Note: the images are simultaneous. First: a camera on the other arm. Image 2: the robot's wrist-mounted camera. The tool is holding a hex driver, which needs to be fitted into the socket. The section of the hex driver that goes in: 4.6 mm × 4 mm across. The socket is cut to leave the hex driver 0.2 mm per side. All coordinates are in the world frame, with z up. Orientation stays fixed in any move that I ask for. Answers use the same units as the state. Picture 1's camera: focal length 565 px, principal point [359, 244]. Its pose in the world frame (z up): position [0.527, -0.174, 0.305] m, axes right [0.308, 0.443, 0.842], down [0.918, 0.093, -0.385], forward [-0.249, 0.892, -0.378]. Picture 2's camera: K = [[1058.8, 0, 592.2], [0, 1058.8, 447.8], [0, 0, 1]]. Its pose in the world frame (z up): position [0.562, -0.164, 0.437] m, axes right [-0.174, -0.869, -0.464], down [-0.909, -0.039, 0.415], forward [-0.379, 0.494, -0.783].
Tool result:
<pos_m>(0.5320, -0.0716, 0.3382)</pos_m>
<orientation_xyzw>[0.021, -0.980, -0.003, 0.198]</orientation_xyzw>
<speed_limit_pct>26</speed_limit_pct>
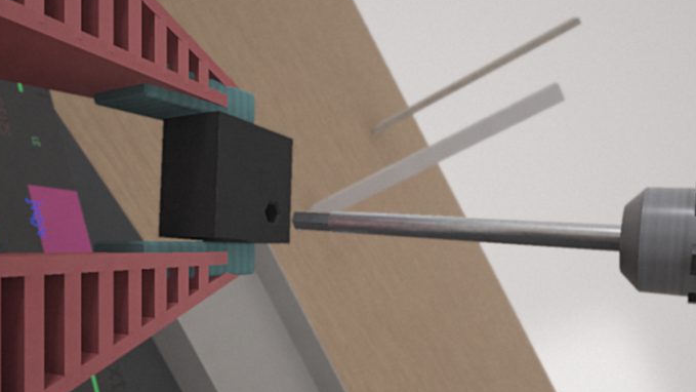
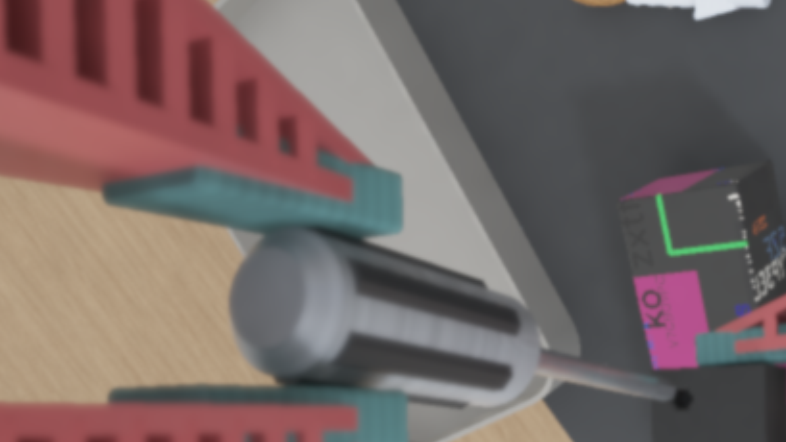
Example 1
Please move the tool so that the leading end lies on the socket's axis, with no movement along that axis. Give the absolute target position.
(0.5305, -0.0721, 0.3388)
